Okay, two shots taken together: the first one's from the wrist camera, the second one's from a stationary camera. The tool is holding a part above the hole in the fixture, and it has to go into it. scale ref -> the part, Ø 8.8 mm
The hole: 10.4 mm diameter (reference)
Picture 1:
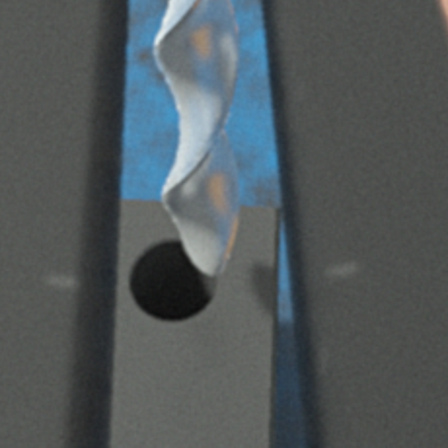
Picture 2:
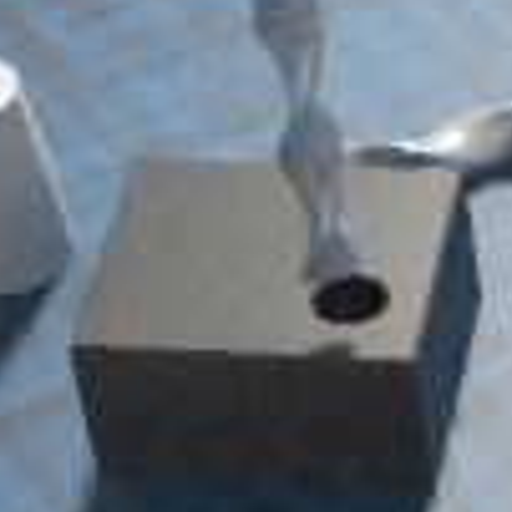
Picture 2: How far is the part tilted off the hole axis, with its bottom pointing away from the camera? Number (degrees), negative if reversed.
0
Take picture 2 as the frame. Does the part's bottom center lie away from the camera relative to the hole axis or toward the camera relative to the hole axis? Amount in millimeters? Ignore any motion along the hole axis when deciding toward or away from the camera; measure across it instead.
3 mm toward
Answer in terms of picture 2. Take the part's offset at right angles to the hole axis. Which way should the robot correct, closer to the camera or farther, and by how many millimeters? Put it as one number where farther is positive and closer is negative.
+3 mm
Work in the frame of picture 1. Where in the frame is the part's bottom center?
(202, 243)
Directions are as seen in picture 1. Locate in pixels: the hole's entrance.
(174, 278)
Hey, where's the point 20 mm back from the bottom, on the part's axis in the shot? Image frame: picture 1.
(198, 120)
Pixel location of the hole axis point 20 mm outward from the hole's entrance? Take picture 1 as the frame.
(169, 163)
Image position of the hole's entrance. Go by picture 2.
(350, 299)
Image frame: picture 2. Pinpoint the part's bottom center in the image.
(330, 271)
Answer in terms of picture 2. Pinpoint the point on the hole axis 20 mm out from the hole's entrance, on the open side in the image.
(330, 186)
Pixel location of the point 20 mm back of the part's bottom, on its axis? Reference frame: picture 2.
(310, 156)
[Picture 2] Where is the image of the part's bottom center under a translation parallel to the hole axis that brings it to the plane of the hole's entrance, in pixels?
(338, 315)
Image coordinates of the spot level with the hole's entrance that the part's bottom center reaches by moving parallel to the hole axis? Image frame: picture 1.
(203, 287)
